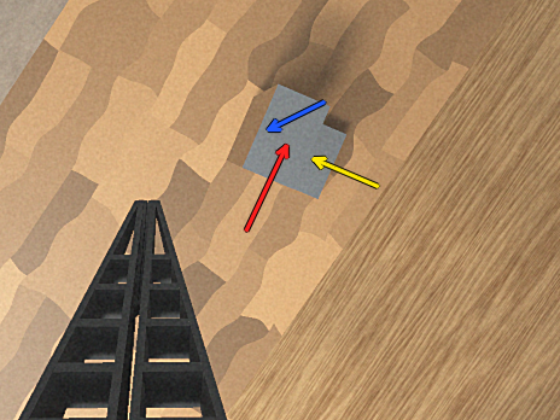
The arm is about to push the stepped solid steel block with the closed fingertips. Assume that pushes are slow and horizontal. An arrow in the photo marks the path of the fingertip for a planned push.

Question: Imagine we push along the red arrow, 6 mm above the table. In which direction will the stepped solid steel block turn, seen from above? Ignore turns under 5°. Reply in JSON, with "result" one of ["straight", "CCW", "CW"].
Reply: {"result": "CCW"}
